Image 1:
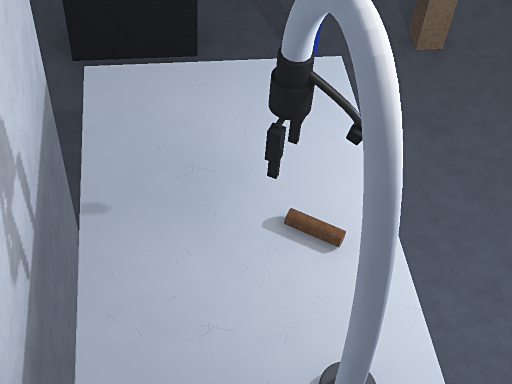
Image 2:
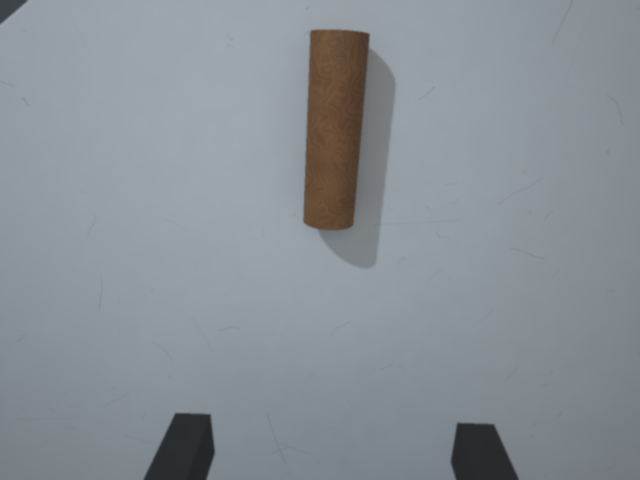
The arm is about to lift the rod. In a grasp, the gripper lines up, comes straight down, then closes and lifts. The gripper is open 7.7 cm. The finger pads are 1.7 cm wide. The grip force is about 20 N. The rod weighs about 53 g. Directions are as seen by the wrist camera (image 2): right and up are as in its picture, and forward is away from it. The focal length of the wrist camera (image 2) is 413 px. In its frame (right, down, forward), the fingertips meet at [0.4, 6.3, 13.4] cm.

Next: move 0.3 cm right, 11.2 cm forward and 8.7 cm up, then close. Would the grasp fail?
Yes.
